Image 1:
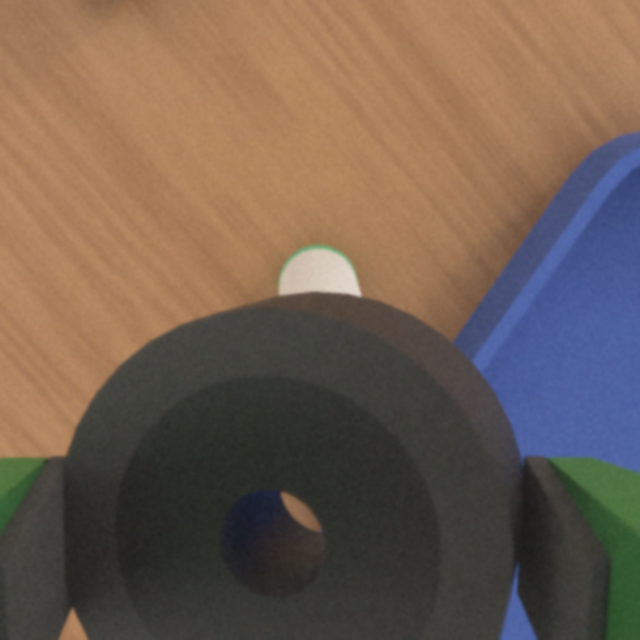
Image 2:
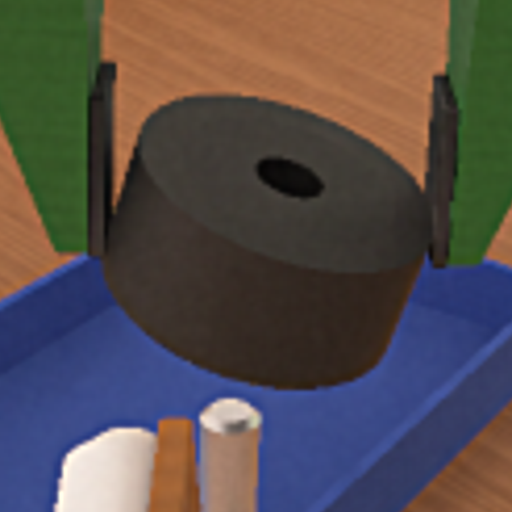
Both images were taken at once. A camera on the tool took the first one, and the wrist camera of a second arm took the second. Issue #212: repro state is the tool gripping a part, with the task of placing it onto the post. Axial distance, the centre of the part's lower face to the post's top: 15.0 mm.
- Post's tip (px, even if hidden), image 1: [332, 426]
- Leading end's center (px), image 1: [324, 487]
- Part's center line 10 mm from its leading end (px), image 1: [294, 519]
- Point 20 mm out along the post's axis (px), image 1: [340, 500]
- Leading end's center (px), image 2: [245, 294]
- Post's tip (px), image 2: [230, 410]
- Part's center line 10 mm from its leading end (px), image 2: [271, 225]
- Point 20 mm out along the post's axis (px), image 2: [236, 259]
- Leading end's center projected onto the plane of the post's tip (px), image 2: [241, 406]
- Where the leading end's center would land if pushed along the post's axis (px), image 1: [320, 434]
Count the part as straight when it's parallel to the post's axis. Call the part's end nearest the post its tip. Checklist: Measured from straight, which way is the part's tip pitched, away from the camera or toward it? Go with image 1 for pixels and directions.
The tip is pitched 7.8° away from the camera.
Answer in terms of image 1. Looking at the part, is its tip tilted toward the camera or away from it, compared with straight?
away
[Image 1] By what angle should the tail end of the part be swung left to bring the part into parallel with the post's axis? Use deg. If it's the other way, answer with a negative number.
-14.7
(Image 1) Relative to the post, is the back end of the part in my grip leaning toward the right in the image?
No
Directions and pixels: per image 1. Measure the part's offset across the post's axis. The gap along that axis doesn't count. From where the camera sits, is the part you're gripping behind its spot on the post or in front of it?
Behind
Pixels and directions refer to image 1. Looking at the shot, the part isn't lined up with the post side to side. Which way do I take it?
Right
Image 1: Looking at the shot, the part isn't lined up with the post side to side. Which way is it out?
Left
